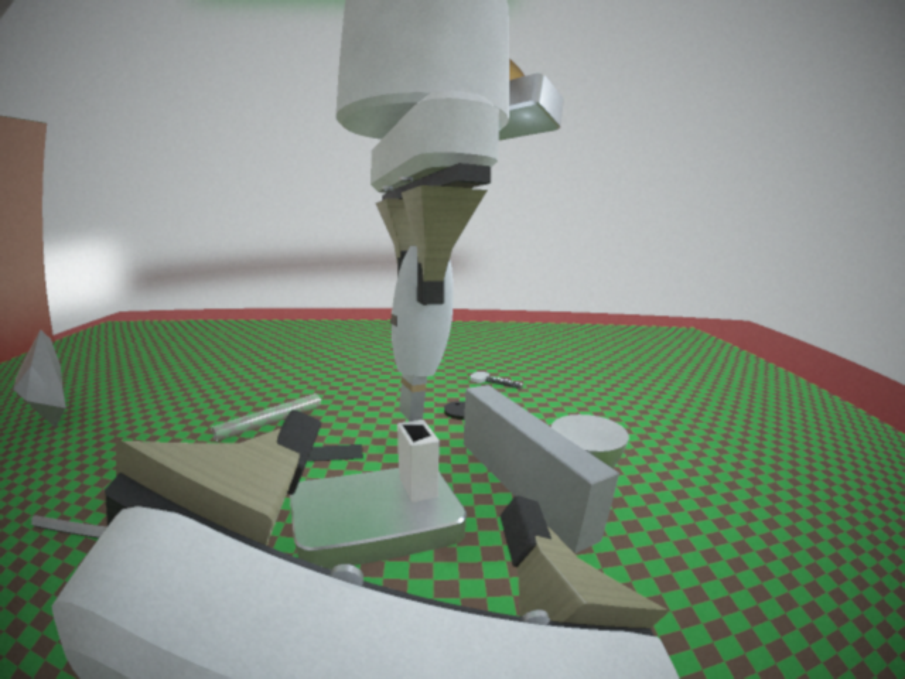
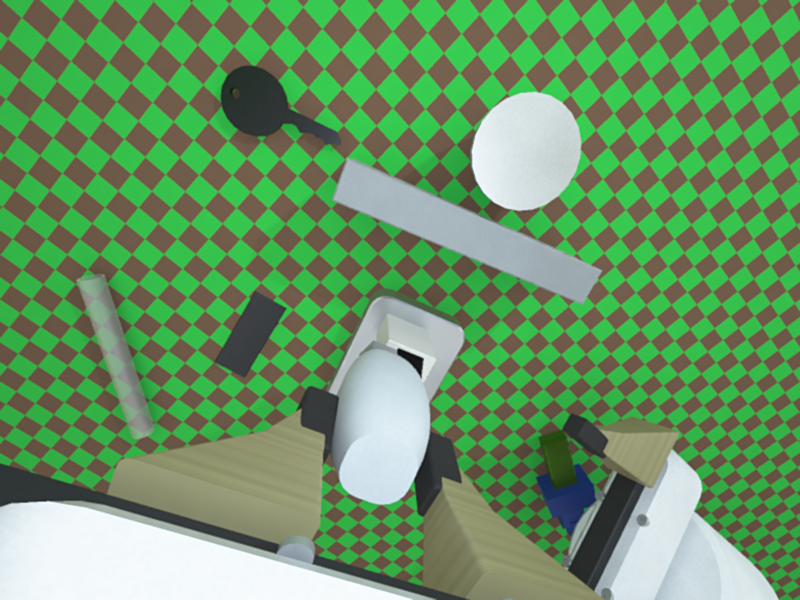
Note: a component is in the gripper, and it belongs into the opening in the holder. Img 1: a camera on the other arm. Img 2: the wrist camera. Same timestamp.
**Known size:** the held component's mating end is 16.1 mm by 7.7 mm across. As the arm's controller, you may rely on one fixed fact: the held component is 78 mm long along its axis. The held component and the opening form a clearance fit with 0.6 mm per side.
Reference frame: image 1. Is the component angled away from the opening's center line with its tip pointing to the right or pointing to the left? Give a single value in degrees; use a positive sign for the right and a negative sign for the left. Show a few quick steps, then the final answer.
Tip at [411, 416]
50 mm back along its center line: [422, 309]
If it were straight, that would be at [411, 310]
The difference has a component of 11.0 px to the right
At about 2.27 px/mm, that's 11.0 / 2.27 = 4.8 mm
Its rear end leans asin(4.8 / 50) = 6° that way, so its tip points to the left
Answer: -6

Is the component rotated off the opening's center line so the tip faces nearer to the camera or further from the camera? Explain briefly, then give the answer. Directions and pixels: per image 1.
If it were straight, the component would be seen about 65° from end-on
It's seen about 71° from end-on
Its rear end leans 71 - 65 = 6° further from the camera, so its tip points nearer to the camera
Answer: Nearer

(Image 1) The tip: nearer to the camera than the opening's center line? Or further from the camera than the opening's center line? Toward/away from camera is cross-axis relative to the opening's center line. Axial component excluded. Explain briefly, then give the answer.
Image 1: tip at [411, 416], opening at [417, 431]
Image 2: tip at [381, 352], opening at [406, 362]
Let g be the gap along the axis, d the offset away from image 1's camera, and s the offset to the right in image 1
s ≈ -2.6 mm
In image 1 it looks 7.3 mm out along the axis: 0.89 g + 0.46 d = 7.3
In image 2 it looks -5.3 mm out along the axis: 0.48 g - 0.67 d - 0.57 s = -5.3
Solving: g = 2.2 mm, d = 11.7 mm
Answer: Further
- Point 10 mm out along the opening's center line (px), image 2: [408, 374]
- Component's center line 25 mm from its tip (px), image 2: [380, 376]
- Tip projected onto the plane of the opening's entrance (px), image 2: [381, 350]
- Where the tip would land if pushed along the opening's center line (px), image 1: [411, 420]
